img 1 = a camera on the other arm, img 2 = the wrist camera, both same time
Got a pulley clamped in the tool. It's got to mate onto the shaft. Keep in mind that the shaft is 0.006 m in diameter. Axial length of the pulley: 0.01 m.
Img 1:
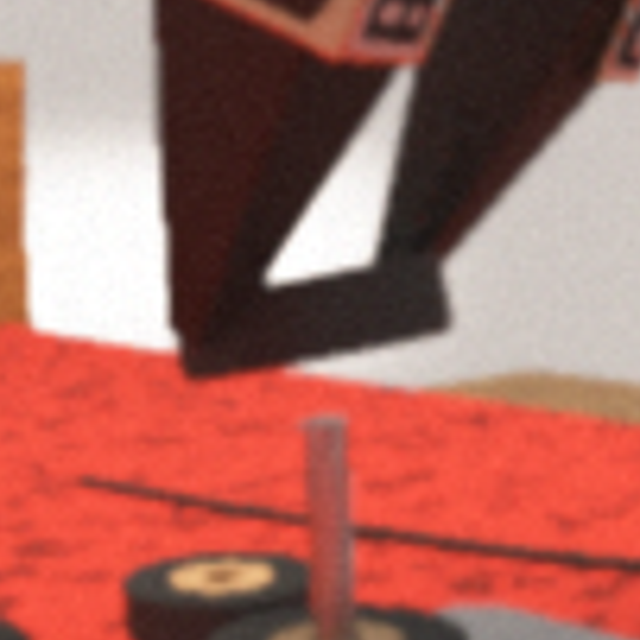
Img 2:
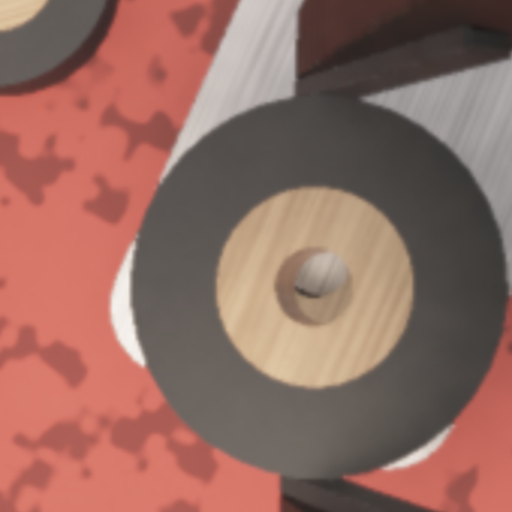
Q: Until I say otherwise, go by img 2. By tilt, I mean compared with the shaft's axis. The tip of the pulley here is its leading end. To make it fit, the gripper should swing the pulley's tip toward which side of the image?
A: Left
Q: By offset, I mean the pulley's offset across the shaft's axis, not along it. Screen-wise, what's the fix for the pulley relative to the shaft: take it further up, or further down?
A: Take it further up on the screen.
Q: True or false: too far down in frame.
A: True
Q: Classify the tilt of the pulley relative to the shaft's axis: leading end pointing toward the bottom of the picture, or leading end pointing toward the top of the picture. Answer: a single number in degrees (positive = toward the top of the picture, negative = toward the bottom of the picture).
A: -1
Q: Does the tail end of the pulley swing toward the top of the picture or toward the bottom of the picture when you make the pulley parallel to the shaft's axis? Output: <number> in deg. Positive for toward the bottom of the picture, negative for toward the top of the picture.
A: +1
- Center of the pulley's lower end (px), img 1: (318, 357)
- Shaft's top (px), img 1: (325, 419)
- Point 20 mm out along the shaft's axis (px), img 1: (319, 265)
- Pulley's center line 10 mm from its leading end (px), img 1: (303, 280)
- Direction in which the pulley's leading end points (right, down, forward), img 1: [0.19, 0.98, 0.02]
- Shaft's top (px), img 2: (320, 267)
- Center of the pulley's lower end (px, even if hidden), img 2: (330, 288)
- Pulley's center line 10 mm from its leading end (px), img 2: (313, 286)
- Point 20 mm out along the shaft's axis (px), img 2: (327, 263)
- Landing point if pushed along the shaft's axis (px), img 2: (327, 288)
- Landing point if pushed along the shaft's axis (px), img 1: (321, 422)
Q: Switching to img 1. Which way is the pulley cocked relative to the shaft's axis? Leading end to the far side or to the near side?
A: Near side
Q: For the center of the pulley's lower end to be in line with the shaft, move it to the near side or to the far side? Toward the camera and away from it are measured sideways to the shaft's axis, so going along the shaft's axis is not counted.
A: Far side
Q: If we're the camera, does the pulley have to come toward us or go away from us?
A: away from us
